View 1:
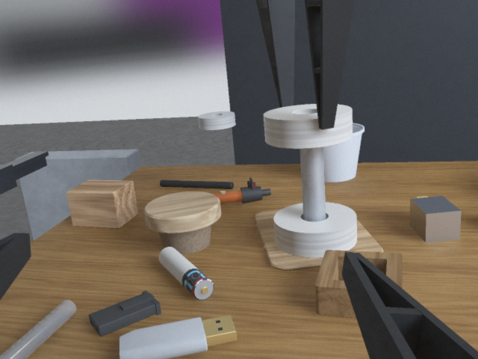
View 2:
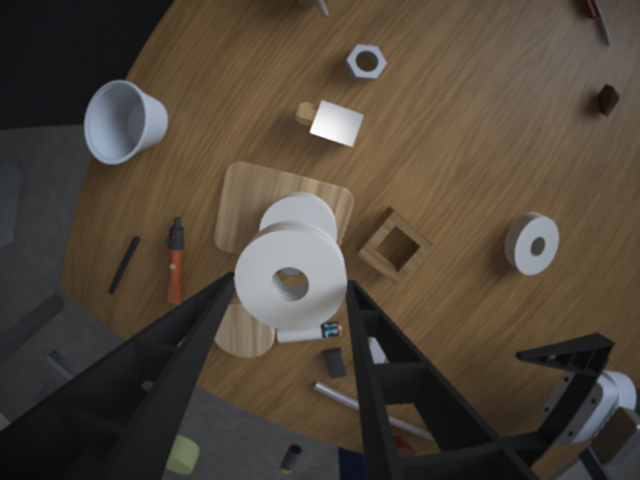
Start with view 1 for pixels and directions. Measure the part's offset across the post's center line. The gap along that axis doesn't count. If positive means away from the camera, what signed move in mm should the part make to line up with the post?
+1.4 mm
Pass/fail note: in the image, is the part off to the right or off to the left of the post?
Off to the left
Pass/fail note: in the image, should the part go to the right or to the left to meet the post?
To the right
